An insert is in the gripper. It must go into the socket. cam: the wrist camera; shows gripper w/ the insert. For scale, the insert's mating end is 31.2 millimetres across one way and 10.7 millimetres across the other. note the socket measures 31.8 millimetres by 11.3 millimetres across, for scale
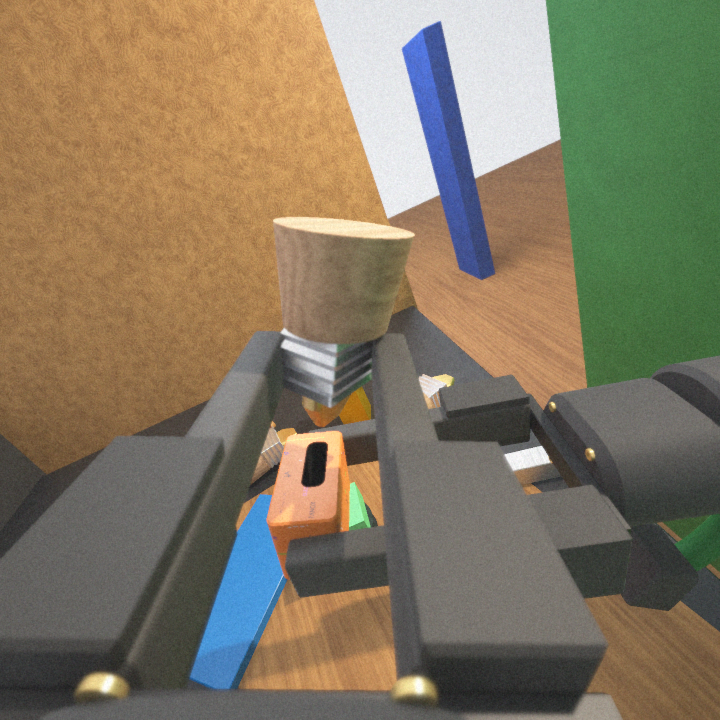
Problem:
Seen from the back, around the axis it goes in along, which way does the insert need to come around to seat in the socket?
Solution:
Counterclockwise
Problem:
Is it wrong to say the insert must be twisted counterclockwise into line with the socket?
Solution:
No
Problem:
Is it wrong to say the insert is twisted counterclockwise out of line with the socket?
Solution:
Yes
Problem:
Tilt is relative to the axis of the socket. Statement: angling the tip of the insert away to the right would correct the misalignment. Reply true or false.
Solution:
true
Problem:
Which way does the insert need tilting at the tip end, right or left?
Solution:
Right
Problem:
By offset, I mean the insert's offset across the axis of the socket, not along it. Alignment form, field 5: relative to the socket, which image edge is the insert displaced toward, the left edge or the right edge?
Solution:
Right edge
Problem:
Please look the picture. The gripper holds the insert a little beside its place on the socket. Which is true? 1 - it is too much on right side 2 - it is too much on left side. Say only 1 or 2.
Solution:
1
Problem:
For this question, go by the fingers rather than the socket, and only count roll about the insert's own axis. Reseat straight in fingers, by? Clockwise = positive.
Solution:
-31°
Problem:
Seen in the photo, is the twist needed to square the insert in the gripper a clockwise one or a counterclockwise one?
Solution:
It's a counterclockwise twist.
